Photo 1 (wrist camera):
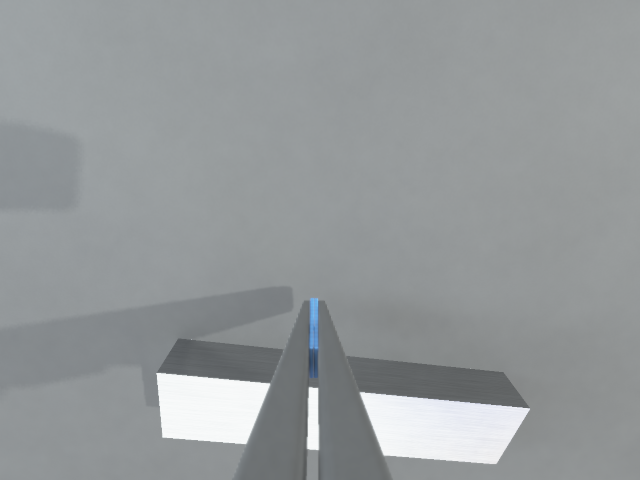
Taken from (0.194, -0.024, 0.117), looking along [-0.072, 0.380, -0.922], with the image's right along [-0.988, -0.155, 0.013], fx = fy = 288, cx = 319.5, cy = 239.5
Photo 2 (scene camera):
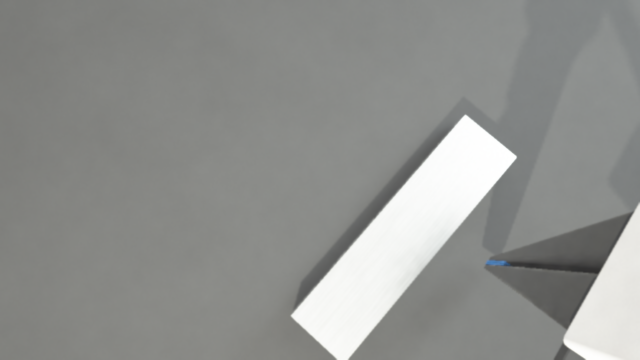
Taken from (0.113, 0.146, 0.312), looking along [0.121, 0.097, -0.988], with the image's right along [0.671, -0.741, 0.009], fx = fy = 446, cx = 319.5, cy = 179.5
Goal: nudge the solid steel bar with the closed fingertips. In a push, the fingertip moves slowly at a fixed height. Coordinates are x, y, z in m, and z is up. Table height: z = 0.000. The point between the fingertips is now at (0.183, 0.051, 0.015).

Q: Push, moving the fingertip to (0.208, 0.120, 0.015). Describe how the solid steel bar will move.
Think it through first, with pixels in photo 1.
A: The push goes from (314, 311) to (246, 415).
In photo 1, it goes mostly down.
The center of mass is at (341, 403). Projected to the push's height, it's at (342, 409).
The push's line passes left of the center of mass.
Pushing down, left of the center of mass, turns it counterclockwise.
Answer: It slides, and turns counterclockwise by about 25° (seen from above).

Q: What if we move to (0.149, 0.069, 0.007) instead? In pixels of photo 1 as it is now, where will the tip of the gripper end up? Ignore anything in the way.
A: (378, 341)

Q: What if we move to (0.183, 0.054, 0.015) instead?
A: (312, 318)

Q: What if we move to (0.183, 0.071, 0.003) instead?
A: (308, 329)
